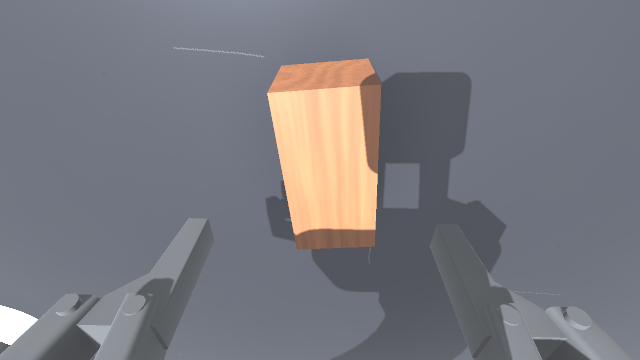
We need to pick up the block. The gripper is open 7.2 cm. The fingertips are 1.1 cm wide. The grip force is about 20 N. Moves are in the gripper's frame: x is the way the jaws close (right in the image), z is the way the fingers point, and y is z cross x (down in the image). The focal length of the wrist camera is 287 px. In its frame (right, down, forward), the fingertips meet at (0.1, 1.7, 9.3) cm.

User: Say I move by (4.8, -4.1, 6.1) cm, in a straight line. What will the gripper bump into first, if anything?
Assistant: The block

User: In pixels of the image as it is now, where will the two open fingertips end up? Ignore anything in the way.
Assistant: (353, 57) and (528, 60)

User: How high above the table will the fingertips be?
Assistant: 0.3 cm

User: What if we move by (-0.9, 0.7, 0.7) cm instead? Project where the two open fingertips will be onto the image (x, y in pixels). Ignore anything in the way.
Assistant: (198, 230) and (398, 235)

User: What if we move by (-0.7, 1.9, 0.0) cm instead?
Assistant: (204, 267) and (401, 272)
